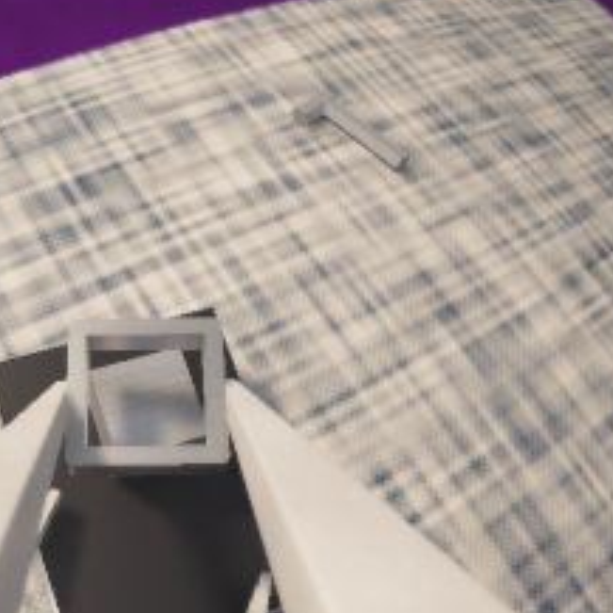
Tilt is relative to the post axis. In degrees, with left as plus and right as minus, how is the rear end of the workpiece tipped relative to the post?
+7°
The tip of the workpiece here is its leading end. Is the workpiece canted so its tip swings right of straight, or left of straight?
Right
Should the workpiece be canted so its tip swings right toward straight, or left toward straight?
Left
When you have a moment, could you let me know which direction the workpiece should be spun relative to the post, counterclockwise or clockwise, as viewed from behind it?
Counterclockwise
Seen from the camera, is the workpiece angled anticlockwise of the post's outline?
No
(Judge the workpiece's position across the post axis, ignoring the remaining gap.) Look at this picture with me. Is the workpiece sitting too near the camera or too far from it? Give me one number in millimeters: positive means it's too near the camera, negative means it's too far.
+4.6 mm
